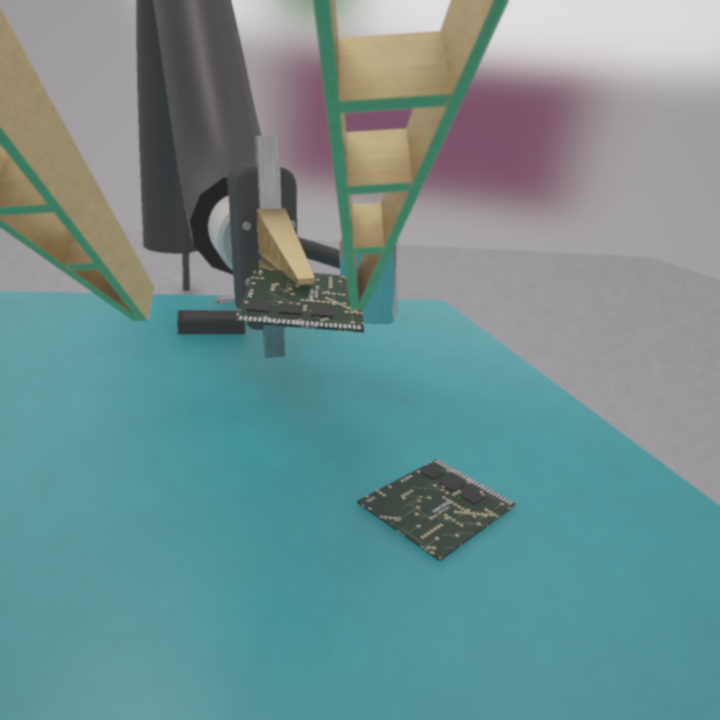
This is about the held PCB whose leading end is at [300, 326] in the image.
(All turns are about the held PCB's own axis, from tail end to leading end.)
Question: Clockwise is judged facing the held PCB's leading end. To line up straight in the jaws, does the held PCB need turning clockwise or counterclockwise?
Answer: Counterclockwise
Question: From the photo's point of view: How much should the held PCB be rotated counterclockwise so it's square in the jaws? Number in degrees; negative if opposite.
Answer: 4.2
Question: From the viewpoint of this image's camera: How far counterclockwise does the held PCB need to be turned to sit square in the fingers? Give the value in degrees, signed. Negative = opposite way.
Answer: 4.2
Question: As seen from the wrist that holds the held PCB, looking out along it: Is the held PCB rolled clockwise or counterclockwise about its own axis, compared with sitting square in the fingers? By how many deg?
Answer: 4.2° counterclockwise
